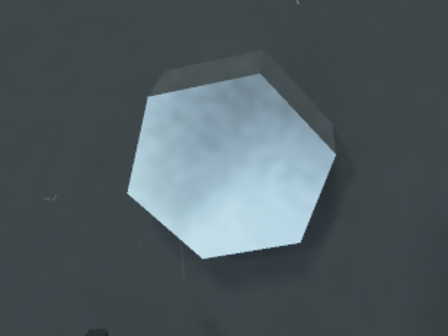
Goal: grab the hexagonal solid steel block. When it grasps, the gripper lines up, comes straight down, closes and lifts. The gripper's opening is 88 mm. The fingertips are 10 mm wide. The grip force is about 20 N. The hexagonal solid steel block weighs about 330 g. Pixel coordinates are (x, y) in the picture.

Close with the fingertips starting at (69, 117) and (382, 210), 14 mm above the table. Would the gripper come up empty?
No
